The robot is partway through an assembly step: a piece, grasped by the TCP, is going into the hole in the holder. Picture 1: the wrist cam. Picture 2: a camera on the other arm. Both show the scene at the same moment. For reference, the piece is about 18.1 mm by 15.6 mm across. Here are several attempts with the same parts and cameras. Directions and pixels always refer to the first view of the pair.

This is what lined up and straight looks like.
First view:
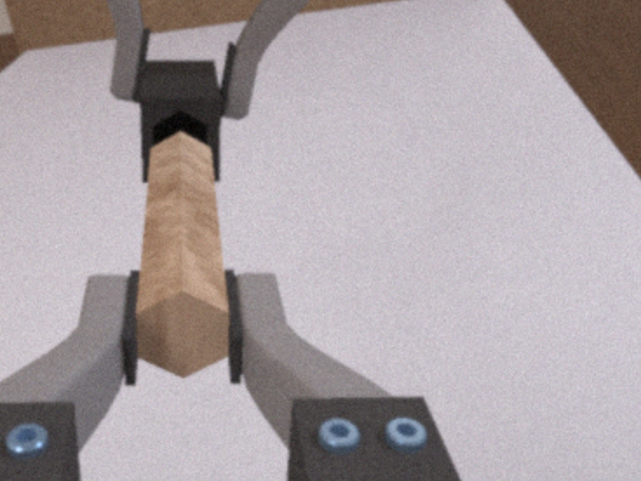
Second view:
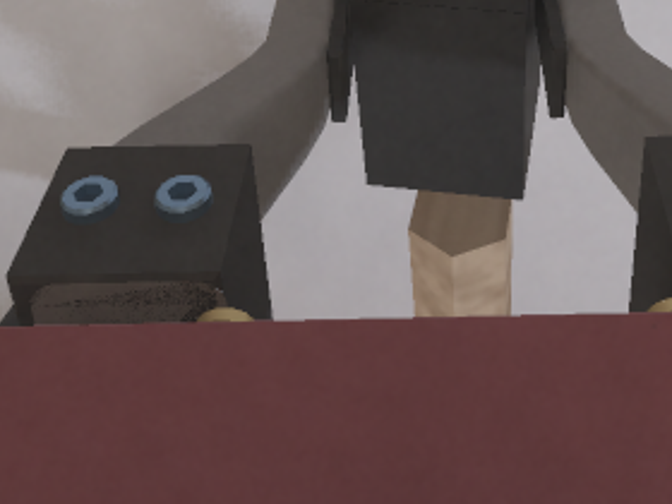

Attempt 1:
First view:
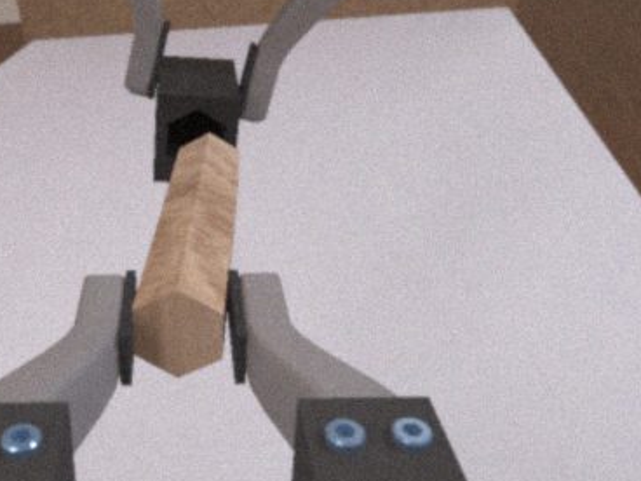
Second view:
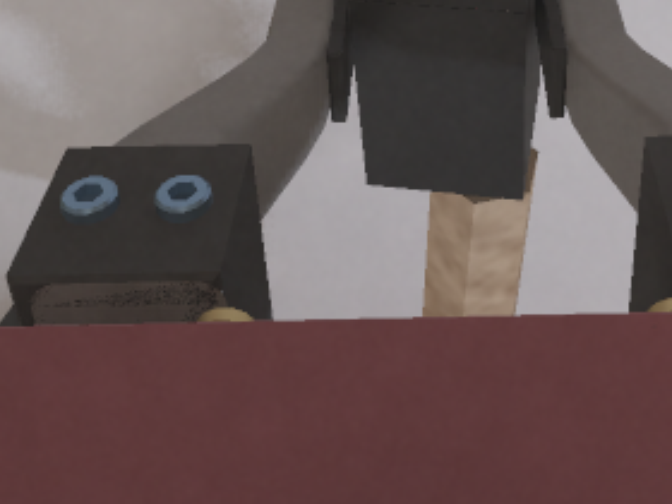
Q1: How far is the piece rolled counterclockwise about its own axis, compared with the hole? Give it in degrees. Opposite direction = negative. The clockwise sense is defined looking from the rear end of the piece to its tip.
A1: 3
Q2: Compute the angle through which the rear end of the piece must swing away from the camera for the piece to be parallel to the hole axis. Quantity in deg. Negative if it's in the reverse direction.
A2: 0
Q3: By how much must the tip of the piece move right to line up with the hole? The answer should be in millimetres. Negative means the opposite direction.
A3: -3.4
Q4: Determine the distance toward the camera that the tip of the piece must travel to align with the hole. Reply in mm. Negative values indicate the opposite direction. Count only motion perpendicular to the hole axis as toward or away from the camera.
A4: 3.6
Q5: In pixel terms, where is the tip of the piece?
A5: (209, 165)
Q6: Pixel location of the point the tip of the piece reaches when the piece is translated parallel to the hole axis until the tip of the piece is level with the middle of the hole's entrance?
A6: (208, 153)
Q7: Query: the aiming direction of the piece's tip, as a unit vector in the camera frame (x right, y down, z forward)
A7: [0.08, -0.45, 0.89]

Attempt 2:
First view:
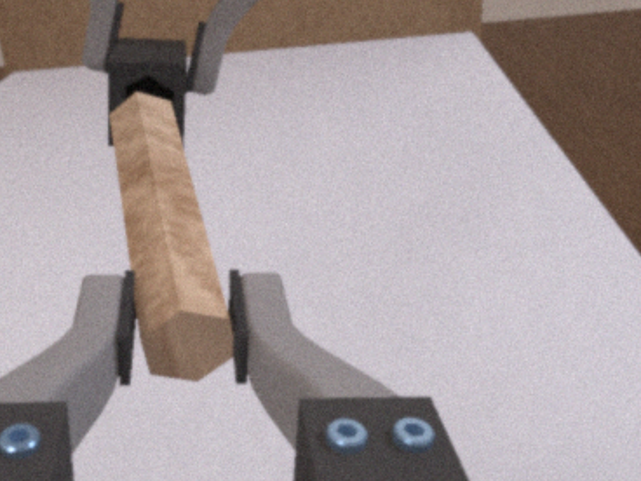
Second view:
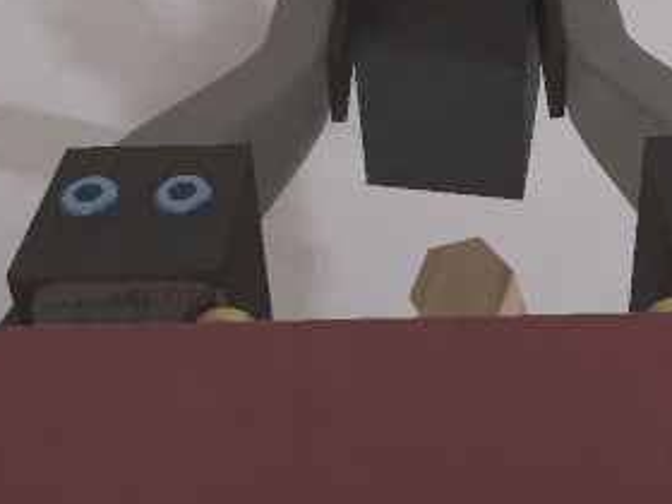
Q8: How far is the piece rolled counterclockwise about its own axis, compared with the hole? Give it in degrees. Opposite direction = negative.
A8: 13
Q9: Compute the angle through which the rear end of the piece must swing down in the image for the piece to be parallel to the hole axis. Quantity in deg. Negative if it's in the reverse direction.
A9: -13
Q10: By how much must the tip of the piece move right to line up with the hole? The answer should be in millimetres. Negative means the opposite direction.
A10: -0.4
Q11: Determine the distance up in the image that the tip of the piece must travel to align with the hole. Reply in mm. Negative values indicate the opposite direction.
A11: -3.3
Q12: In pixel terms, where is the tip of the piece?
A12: (143, 123)
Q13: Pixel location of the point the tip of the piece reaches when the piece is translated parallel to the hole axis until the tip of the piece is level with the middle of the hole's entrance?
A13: (147, 95)
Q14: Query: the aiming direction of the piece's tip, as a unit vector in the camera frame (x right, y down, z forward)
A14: [-0.15, -0.60, 0.79]
